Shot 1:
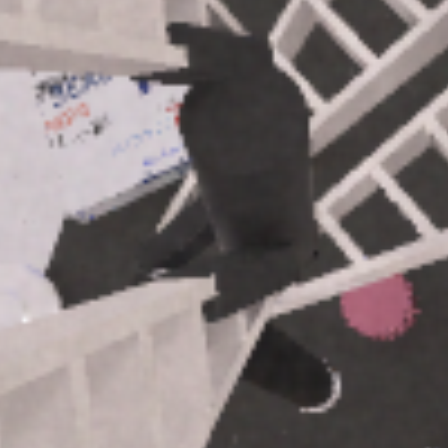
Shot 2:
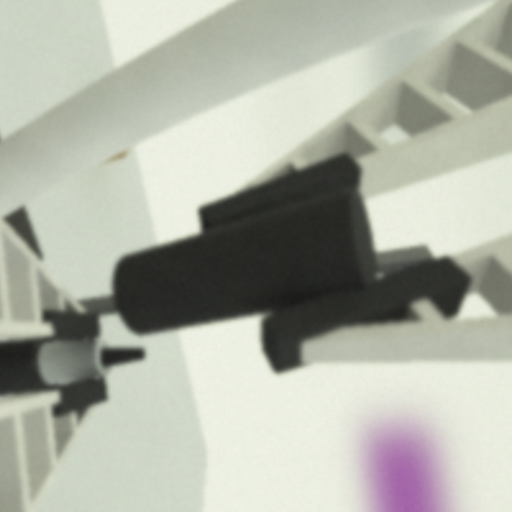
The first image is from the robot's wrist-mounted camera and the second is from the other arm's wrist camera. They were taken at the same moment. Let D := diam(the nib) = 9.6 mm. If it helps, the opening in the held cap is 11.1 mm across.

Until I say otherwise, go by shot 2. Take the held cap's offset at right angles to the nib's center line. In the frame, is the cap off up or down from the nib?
up

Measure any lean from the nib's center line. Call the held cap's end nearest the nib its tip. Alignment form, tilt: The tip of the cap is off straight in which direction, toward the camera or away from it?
The tip is off straight by 11° away from the camera.

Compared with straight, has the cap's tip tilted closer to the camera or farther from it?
Farther from the camera.

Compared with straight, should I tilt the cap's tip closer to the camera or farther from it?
Closer to the camera.

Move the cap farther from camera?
Yes

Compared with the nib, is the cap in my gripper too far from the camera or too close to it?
It's too close to the camera.

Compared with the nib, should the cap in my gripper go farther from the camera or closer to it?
It should go farther from the camera.

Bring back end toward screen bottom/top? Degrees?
Toward screen bottom, 3°
